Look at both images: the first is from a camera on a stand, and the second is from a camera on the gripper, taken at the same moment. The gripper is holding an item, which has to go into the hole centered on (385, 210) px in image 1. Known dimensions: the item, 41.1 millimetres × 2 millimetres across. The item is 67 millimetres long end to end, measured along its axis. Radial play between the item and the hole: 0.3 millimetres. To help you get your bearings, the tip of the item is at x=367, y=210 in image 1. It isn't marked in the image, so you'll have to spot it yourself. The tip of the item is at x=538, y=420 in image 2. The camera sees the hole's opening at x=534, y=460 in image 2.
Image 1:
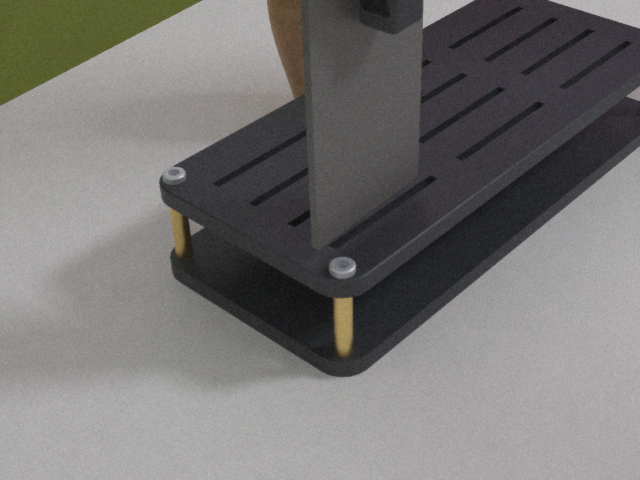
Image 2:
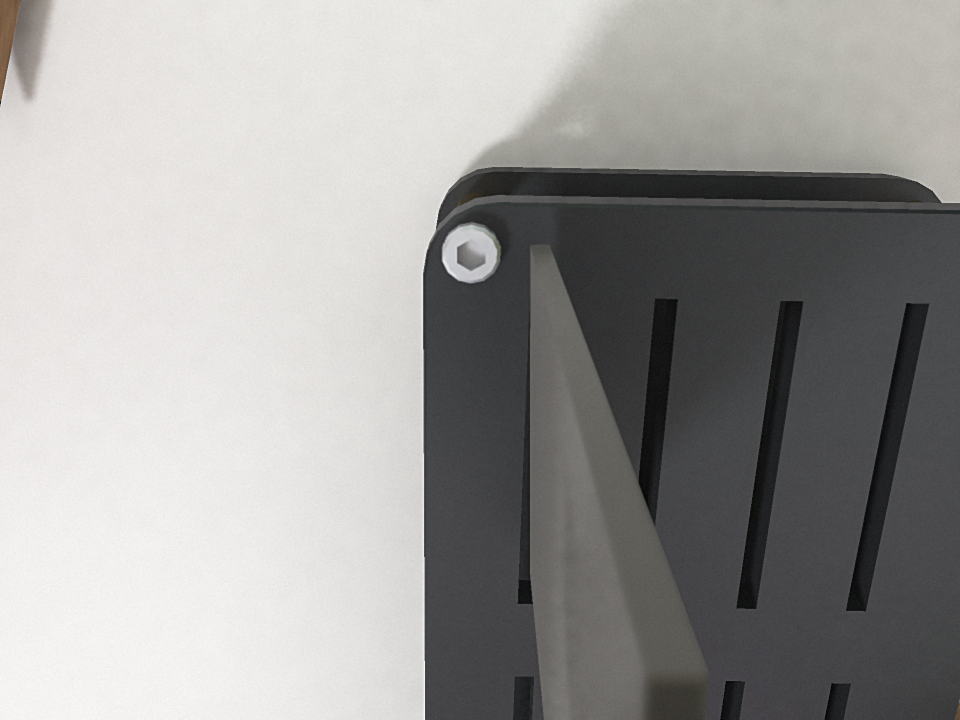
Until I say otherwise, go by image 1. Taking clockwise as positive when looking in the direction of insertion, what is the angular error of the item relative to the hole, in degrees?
-2°
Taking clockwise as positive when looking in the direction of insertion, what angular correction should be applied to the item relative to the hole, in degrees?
2°
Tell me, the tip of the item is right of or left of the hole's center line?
left
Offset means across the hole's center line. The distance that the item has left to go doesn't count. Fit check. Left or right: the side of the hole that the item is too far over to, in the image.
Left
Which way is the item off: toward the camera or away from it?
Toward the camera, 5 mm.
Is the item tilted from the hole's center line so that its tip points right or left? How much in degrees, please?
0 deg
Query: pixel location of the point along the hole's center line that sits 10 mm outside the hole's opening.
x=385, y=178
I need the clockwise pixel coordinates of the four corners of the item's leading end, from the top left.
x=311, y=247, x=411, y=174, x=417, y=176, x=318, y=250
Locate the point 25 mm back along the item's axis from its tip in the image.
x=366, y=126
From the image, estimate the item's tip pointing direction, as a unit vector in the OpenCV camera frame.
[0.03, 0.80, 0.60]
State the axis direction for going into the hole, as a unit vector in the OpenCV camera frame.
[0.03, 0.80, 0.60]
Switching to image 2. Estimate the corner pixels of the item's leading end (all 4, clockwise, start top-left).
x=530, y=244, x=549, y=244, x=546, y=572, x=530, y=573
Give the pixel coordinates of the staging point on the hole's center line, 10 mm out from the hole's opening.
x=539, y=501
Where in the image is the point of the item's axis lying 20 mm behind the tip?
x=552, y=507
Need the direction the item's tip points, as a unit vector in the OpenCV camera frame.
[0.01, -0.33, 0.94]
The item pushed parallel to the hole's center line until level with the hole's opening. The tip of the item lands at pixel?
x=536, y=407
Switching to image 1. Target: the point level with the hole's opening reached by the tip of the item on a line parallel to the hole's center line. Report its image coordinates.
x=367, y=222
